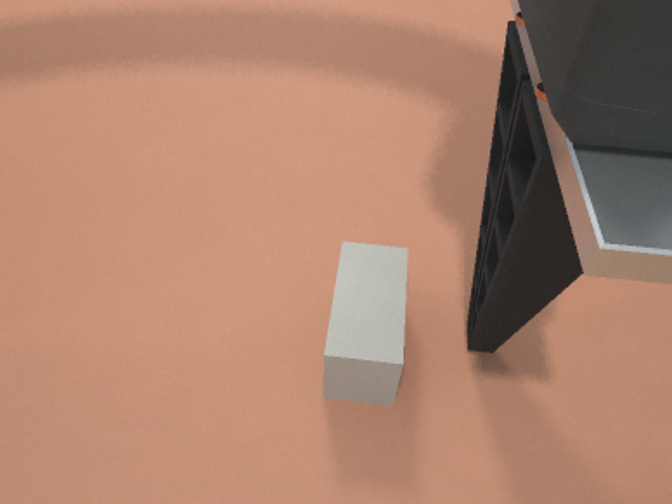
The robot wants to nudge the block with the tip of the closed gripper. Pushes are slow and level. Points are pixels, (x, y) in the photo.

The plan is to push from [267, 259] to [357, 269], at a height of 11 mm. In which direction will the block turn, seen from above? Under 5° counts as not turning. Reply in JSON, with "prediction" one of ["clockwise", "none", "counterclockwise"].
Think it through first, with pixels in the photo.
In the photo, it goes mostly right.
The center of mass is at [366, 320].
The push's line passes above the center of mass.
Pushing right, above the center of mass, turns it clockwise.
Answer: {"prediction": "clockwise"}
